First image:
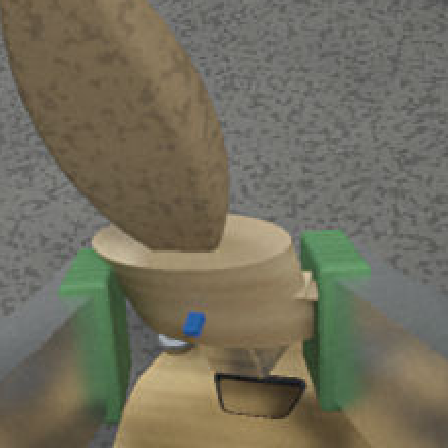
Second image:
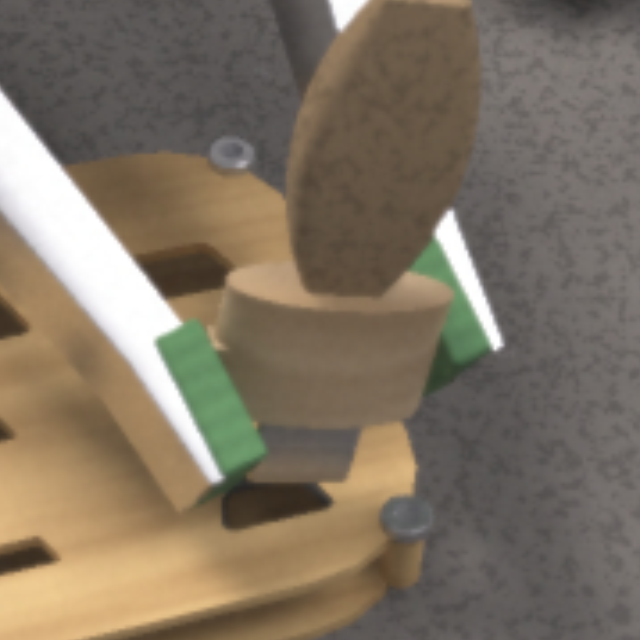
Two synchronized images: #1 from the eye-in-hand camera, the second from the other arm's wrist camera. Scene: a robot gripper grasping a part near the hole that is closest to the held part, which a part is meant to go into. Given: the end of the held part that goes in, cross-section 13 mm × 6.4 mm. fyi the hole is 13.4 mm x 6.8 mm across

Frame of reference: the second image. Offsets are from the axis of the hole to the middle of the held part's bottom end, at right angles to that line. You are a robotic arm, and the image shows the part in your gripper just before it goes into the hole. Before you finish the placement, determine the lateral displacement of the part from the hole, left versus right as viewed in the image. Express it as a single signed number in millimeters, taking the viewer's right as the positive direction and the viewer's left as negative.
+2 mm
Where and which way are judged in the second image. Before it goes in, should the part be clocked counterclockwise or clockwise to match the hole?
counterclockwise
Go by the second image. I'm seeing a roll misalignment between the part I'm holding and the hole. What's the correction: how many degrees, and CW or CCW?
8° CCW
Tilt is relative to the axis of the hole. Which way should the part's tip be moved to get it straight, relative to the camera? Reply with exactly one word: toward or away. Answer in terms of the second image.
away
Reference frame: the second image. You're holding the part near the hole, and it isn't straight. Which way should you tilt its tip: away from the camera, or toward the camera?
away
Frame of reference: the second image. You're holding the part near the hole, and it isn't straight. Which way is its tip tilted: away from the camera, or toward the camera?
toward
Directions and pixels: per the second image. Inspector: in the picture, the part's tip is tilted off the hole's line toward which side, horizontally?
Left
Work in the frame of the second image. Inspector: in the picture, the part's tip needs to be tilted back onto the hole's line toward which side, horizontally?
Right
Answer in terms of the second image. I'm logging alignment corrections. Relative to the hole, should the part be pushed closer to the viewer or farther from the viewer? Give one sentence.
It should be pushed farther from the viewer.
